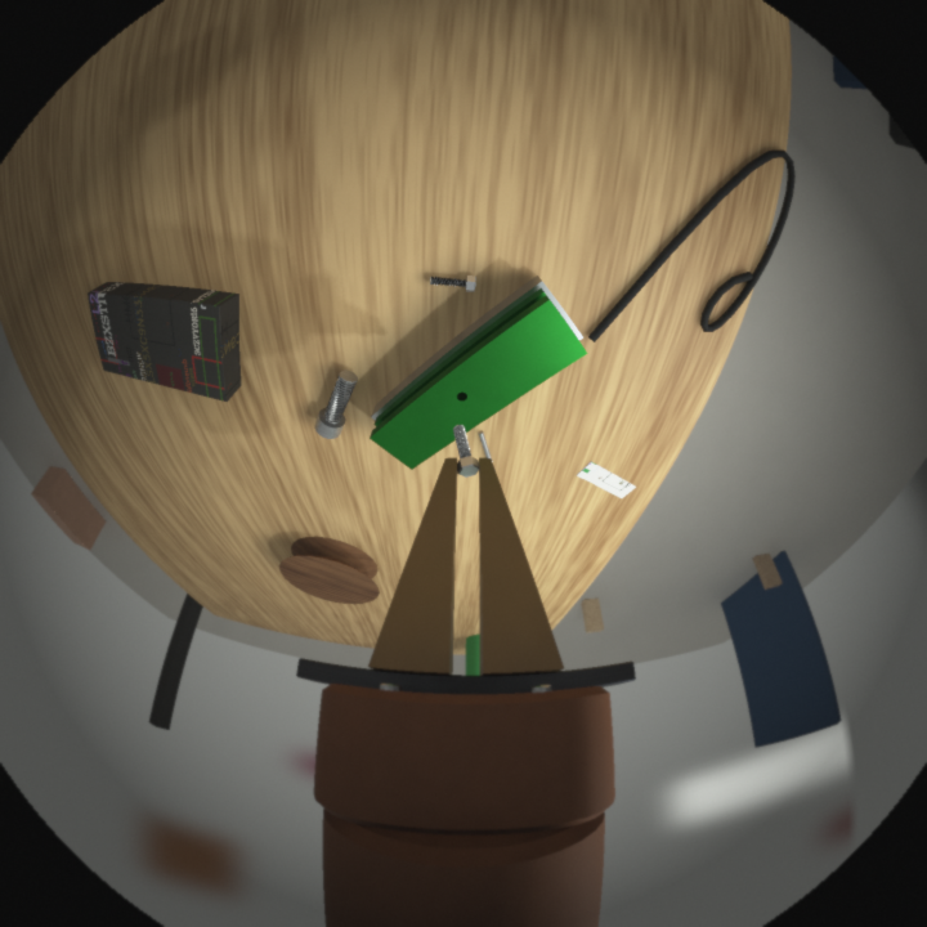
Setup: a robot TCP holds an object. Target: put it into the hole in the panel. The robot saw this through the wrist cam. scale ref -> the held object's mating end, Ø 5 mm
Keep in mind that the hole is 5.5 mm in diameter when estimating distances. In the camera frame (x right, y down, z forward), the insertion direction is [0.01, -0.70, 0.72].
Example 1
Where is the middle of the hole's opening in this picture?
(462, 396)
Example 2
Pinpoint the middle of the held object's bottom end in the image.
(458, 428)
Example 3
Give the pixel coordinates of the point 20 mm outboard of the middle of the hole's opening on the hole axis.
(461, 420)
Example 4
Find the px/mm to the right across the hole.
2.0
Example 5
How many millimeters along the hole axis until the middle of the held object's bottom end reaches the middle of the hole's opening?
31.2 mm
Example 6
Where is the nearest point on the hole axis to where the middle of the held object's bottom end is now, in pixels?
(460, 436)
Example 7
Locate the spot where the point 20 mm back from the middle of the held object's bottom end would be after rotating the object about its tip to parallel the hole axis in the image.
(457, 461)
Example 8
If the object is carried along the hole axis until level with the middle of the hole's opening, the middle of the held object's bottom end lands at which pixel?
(460, 389)
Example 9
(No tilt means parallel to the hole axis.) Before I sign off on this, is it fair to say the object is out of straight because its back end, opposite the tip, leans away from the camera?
Yes
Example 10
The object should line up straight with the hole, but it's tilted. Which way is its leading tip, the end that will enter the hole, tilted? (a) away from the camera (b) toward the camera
b
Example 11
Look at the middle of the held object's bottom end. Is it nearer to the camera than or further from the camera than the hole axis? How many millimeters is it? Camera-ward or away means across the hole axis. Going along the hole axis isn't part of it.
Nearer, 4.1 mm
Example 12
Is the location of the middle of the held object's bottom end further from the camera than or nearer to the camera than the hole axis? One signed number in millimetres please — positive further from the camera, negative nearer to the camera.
-4.1
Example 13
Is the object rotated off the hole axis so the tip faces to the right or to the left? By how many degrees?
Left, 12 deg
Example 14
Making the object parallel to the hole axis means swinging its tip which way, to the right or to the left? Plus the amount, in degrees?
Right, 12 deg
